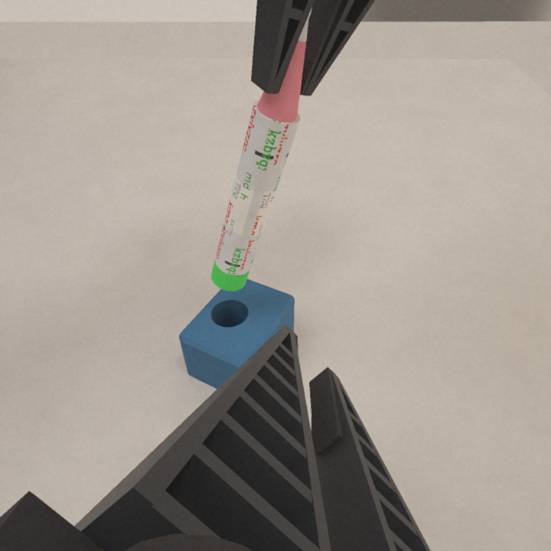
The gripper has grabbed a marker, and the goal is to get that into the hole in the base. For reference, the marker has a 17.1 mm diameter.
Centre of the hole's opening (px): (229, 313)
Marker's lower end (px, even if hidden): (228, 279)
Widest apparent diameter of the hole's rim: 38 px
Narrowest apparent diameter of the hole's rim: 27 px
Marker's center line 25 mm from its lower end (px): (239, 241)
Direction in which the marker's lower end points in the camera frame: [-0.28, 0.68, 0.68]
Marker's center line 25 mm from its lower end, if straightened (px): (223, 237)
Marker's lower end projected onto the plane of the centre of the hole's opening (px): (231, 308)
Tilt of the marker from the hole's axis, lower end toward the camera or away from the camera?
Away
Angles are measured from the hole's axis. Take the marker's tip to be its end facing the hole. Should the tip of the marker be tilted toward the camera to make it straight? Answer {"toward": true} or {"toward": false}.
{"toward": true}
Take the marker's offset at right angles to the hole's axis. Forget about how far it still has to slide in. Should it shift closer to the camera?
Yes
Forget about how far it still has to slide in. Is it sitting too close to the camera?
No
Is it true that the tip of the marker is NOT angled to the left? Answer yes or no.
no
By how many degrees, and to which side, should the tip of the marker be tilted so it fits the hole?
16° to the right
